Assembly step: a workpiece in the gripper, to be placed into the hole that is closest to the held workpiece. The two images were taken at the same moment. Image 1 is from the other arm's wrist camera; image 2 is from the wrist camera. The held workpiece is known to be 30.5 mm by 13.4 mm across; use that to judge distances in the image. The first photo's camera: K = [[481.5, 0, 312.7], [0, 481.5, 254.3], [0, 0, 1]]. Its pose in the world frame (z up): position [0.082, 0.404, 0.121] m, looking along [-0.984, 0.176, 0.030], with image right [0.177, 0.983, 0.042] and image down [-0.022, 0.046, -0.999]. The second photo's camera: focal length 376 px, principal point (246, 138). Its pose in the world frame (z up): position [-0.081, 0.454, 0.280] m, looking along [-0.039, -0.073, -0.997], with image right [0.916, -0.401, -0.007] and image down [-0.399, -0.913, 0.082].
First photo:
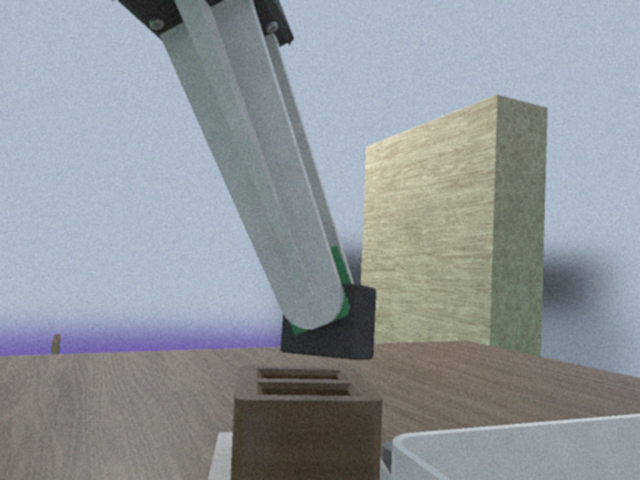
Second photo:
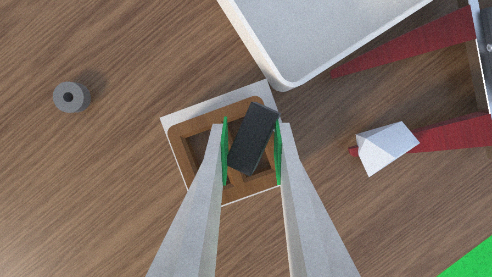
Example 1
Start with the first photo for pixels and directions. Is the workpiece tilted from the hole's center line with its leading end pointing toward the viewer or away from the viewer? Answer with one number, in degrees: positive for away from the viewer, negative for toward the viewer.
-7
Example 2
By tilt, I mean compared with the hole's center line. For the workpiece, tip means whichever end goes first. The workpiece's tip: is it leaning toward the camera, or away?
toward
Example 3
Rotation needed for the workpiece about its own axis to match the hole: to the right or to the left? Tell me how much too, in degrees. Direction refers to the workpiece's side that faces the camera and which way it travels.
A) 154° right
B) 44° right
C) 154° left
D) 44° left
B
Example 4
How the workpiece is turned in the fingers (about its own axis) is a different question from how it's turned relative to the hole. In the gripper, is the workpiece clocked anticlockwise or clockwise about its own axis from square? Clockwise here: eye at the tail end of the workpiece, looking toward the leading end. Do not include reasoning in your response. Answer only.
Clockwise
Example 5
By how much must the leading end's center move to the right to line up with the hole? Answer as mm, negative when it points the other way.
-6
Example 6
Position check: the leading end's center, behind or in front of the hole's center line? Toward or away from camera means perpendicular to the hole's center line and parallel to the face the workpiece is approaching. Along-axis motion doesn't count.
In front
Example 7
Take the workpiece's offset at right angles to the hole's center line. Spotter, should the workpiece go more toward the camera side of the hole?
No
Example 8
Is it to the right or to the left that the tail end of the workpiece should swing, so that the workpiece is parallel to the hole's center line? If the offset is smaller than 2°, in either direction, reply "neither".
neither
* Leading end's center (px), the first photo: (325, 356)
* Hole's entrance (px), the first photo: (307, 388)
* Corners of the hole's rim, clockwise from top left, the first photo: (262, 383), (347, 384), (355, 394), (262, 393)
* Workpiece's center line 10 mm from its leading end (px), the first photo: (327, 327)
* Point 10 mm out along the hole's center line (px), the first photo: (308, 360)
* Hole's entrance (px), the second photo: (248, 146)
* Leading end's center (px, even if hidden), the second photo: (256, 135)
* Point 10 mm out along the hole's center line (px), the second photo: (248, 148)
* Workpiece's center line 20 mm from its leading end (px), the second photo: (251, 138)
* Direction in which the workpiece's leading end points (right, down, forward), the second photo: [0.14, -0.09, 0.99]
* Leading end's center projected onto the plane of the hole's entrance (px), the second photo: (256, 133)
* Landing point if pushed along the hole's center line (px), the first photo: (324, 393)
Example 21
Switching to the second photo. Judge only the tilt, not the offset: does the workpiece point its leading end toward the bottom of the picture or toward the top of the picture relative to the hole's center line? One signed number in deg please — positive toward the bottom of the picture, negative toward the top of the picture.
0
